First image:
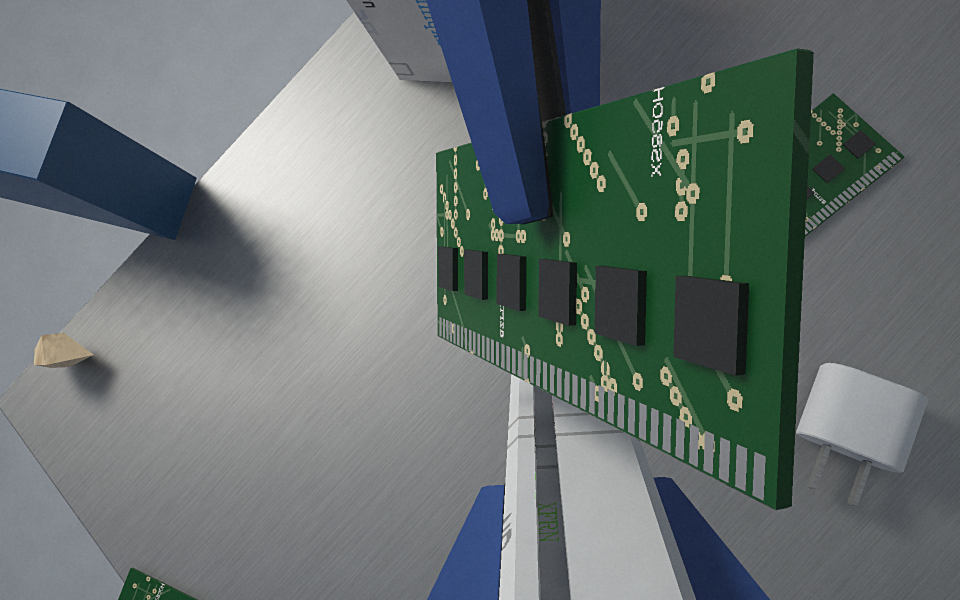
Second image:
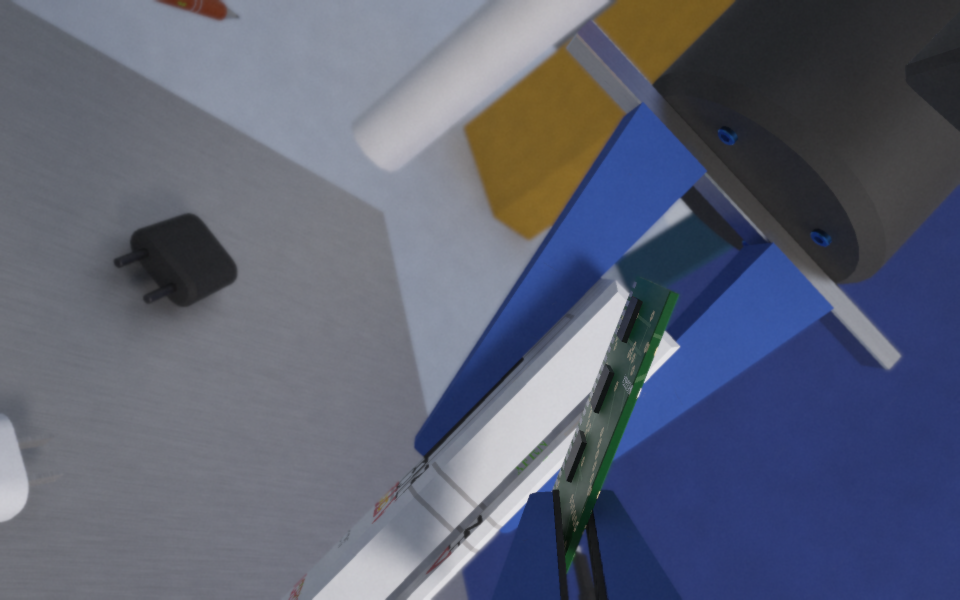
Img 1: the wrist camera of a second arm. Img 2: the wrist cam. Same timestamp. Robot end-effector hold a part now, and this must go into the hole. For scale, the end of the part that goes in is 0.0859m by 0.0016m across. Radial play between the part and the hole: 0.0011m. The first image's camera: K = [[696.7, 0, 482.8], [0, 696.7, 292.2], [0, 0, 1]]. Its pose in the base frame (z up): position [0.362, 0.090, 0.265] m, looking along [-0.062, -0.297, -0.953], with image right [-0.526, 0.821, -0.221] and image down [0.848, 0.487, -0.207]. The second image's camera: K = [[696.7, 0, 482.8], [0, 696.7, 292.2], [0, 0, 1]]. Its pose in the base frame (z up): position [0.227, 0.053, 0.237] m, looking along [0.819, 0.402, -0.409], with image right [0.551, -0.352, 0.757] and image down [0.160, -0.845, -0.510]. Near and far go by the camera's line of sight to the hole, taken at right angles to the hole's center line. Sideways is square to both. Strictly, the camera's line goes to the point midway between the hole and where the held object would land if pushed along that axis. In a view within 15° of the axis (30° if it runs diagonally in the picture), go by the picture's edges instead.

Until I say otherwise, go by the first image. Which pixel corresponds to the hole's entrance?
(546, 451)

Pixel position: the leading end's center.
(540, 386)

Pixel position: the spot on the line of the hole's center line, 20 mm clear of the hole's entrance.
(537, 335)

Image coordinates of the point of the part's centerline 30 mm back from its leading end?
(542, 160)

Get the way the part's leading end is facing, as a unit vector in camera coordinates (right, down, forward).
[0.00, 0.99, 0.11]

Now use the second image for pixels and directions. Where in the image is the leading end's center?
(565, 467)

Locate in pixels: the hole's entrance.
(500, 493)

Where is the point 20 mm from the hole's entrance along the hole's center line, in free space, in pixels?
(511, 526)

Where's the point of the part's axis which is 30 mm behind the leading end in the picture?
(573, 528)

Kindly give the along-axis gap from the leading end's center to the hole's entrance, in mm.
18 mm

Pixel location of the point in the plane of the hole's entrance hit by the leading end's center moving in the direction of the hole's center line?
(549, 444)

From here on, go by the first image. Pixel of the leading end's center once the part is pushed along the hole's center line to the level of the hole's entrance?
(548, 506)

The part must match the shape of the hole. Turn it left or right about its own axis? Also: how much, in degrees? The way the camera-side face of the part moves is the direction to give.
left, 25 degrees

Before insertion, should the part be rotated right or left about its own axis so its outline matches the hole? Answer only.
left

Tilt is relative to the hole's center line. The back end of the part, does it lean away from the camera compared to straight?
Yes

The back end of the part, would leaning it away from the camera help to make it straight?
No

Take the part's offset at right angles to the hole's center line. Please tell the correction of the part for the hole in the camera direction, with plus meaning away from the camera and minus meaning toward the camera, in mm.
+16 mm

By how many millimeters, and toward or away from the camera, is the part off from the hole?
16 mm toward the camera.

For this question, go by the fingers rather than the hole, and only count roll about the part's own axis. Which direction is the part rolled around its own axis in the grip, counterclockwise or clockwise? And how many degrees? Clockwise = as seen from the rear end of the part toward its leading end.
clockwise, 24 degrees

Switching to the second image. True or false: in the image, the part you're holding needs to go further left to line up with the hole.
True

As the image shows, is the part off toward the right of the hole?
Yes
